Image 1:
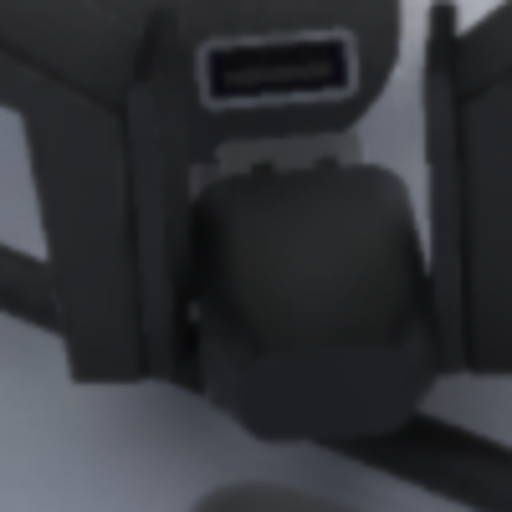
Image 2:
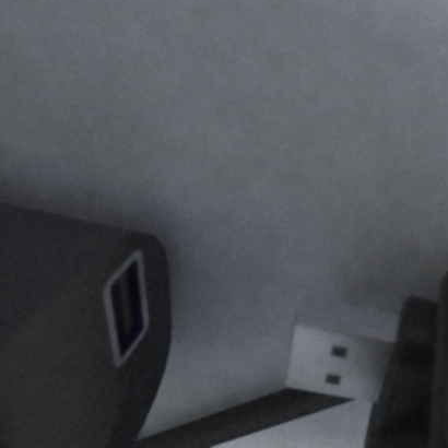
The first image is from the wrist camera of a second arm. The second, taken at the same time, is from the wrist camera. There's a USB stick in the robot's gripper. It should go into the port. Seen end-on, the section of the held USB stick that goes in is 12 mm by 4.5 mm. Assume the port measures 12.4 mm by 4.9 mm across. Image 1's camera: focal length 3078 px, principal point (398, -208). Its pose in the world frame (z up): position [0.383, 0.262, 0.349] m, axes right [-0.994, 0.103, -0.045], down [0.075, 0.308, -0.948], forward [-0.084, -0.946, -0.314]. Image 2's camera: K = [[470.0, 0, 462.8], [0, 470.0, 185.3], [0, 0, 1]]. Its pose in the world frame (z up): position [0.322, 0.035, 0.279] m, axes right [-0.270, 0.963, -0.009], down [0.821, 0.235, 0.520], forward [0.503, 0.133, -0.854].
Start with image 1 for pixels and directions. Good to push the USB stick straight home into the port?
Yes. It's lined up and straight, so slide it straight in.

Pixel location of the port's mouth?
(277, 68)

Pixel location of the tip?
(291, 160)

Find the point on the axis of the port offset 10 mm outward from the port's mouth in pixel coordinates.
(285, 114)

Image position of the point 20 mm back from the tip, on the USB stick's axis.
(308, 270)

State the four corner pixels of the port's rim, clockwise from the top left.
(206, 49), (345, 37), (348, 88), (210, 100)

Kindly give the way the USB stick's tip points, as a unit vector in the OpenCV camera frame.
[-0.10, -0.31, 0.95]

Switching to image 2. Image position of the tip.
(294, 341)

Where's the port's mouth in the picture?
(128, 309)

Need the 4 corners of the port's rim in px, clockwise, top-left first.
(136, 256), (144, 328), (119, 360), (108, 286)

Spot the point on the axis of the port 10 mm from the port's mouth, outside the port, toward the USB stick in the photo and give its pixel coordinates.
(215, 326)

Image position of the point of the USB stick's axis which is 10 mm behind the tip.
(374, 357)

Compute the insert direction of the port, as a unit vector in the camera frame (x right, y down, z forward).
[-0.96, -0.24, -0.13]

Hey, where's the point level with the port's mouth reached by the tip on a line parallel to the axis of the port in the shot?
(128, 310)

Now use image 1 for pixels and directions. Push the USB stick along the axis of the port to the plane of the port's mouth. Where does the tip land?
(276, 69)
